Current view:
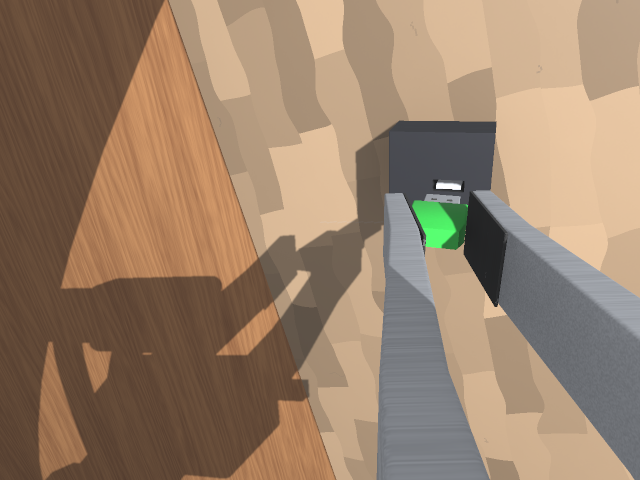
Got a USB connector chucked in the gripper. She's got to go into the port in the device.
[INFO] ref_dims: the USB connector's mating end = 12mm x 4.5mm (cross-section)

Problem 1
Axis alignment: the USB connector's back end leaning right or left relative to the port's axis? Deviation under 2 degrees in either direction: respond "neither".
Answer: neither
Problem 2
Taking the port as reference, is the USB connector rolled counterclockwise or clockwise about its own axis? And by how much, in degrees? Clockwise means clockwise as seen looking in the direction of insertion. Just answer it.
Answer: clockwise, 2 degrees
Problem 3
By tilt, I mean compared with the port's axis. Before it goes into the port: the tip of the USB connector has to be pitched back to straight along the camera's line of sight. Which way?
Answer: Toward the lens
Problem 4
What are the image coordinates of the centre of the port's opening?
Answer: [448, 185]
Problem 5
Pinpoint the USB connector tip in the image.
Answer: [442, 200]
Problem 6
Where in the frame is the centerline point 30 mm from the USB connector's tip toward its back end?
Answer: [434, 231]
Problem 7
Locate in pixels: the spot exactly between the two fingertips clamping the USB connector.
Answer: [435, 224]
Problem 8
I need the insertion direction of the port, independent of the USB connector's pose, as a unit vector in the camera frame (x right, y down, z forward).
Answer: [0.33, -0.40, 0.85]
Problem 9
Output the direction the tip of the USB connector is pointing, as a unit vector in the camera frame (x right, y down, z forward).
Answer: [0.31, -0.38, 0.87]
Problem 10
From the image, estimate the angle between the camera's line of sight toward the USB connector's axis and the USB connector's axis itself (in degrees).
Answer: 19 degrees
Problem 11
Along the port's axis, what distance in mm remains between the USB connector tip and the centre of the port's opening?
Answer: 18.9 mm
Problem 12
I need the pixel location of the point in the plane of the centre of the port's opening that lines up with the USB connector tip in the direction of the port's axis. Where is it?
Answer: [448, 184]
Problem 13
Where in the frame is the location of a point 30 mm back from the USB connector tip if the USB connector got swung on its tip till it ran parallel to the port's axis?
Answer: [431, 233]
